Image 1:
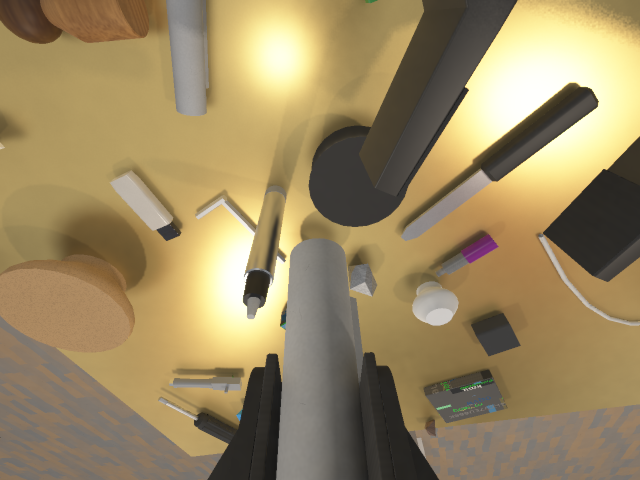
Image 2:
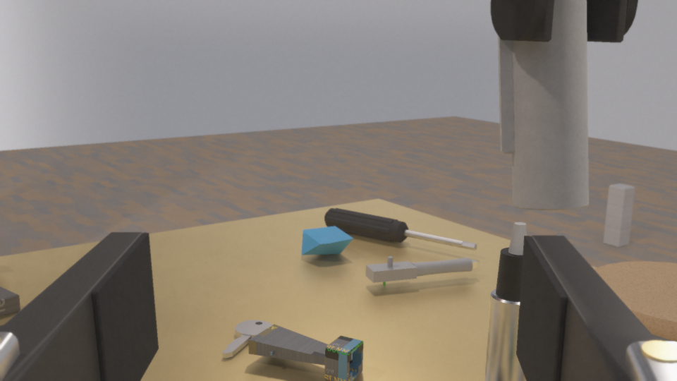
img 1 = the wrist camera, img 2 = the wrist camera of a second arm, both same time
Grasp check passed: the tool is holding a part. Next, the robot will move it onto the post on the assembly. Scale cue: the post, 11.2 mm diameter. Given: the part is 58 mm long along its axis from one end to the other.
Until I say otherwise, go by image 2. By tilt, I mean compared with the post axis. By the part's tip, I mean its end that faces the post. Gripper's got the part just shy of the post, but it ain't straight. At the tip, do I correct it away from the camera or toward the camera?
Away
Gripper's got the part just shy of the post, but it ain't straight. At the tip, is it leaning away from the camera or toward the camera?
Toward
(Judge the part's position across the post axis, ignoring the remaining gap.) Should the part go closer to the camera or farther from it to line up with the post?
Farther
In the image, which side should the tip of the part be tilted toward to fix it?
Left
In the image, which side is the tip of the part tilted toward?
Right
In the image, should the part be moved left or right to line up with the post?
Left
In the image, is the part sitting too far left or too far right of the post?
Right
